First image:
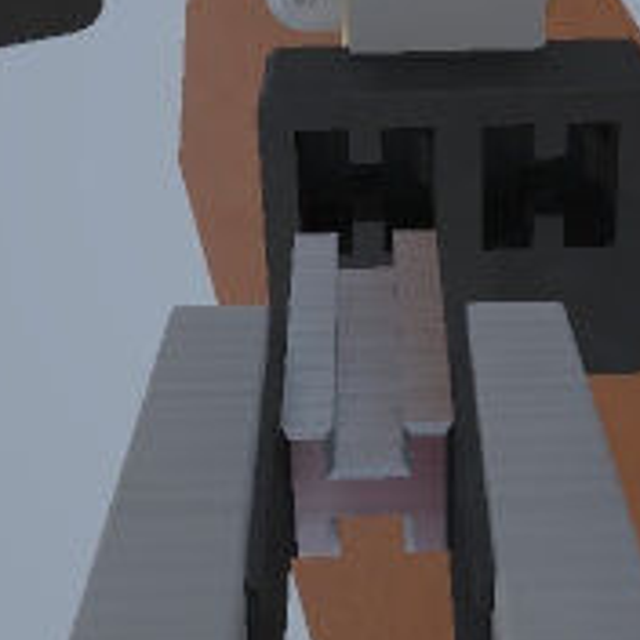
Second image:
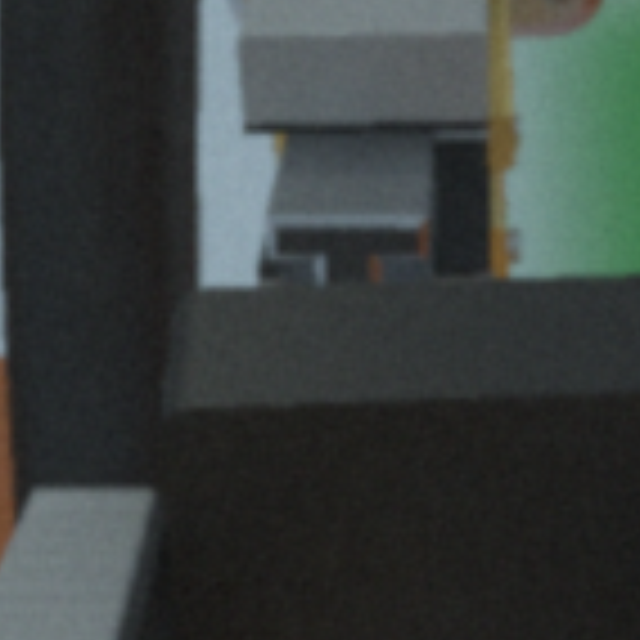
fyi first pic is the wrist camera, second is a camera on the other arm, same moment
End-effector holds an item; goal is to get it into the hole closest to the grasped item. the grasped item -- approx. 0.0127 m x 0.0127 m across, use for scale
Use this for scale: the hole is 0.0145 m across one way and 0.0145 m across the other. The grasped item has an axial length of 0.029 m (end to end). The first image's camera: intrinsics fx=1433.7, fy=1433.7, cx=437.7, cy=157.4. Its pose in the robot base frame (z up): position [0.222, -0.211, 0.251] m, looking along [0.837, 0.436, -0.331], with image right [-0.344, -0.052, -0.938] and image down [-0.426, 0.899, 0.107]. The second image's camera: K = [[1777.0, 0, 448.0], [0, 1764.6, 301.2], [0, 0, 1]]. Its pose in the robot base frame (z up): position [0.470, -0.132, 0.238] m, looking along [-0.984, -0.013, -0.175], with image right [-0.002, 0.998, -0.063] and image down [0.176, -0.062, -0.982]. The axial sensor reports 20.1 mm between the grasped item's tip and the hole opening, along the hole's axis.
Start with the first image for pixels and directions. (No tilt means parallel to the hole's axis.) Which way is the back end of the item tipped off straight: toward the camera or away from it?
The back end is tipped away from the camera.
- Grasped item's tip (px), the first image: (367, 287)
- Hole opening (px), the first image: (366, 192)
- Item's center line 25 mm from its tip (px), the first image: (369, 463)
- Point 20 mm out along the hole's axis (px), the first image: (367, 281)
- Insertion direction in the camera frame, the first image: [-0.05, -0.39, 0.92]
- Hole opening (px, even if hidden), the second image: (345, 422)
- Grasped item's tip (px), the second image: (348, 291)
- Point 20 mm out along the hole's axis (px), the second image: (340, 292)
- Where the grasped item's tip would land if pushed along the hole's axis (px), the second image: (354, 421)
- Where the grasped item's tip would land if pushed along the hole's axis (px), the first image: (366, 197)
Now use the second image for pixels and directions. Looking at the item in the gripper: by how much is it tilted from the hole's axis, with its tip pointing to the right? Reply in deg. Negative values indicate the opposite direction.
-5
